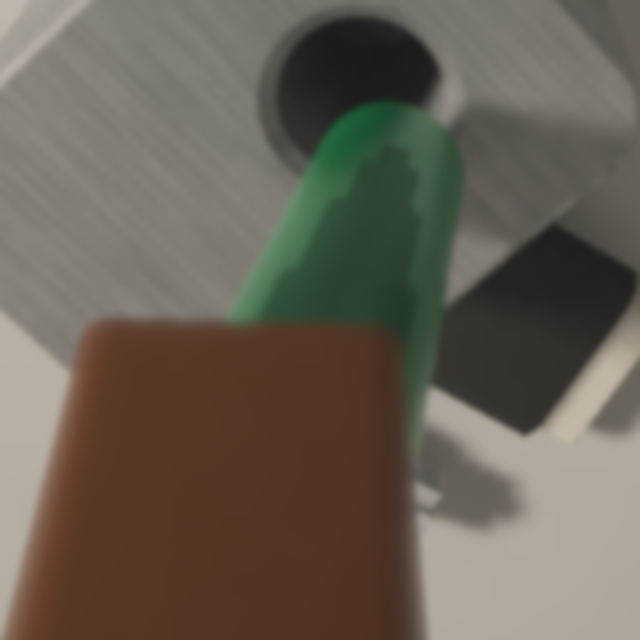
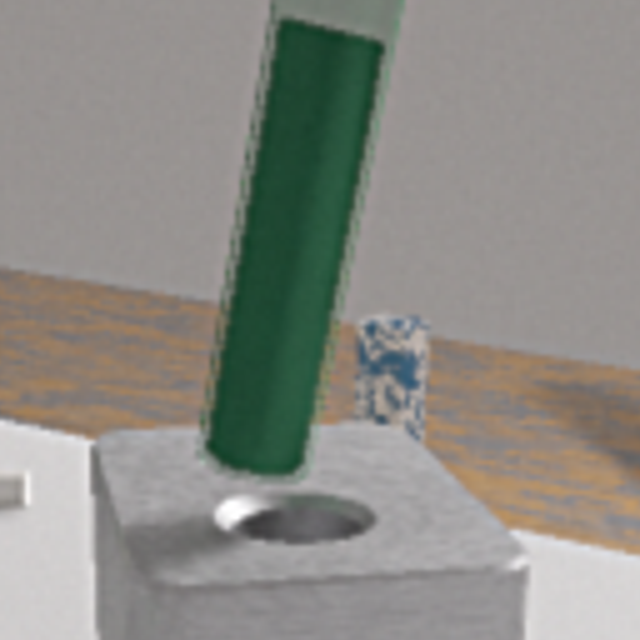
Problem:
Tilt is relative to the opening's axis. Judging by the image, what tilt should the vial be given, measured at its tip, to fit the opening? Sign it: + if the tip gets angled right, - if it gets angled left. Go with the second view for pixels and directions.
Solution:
10°
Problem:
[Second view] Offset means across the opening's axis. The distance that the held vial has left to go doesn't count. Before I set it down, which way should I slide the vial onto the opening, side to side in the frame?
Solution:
Right
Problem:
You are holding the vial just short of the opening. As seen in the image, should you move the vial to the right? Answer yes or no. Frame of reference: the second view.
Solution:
Yes
